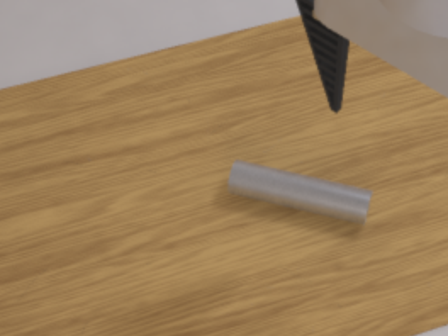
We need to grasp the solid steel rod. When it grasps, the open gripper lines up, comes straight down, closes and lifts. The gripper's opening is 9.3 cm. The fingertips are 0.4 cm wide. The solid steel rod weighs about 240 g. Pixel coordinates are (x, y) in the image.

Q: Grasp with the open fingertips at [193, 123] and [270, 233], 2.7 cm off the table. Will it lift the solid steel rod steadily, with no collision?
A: No
